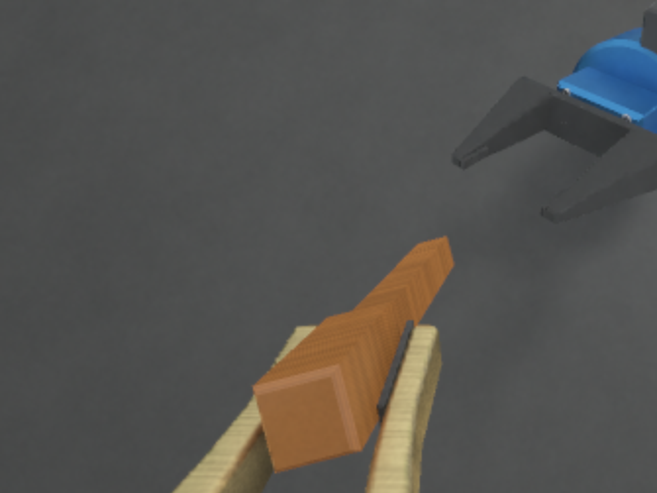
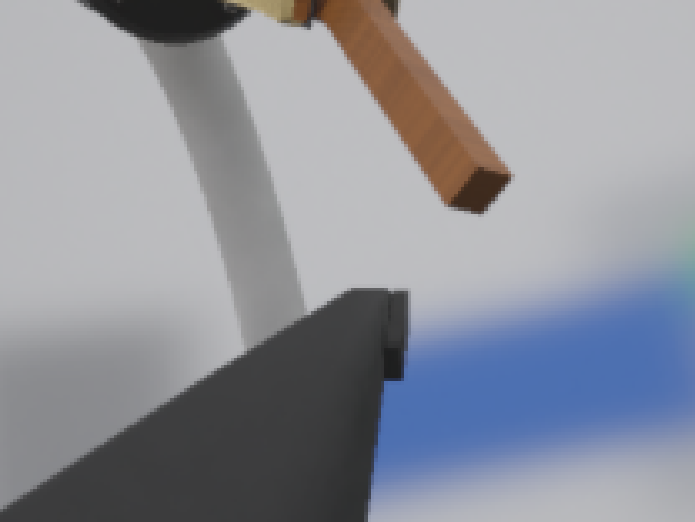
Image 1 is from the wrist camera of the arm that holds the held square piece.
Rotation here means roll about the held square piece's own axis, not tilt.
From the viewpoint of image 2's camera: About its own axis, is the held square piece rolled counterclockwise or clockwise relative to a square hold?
Clockwise
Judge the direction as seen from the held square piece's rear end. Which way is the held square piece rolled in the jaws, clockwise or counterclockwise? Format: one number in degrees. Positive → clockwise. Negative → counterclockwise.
-14.4
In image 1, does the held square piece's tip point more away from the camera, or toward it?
Away
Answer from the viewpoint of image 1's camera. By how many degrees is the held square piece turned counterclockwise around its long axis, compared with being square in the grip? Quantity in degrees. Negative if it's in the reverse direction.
14.4
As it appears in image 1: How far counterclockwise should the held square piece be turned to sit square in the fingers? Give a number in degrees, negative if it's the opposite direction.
-14.4
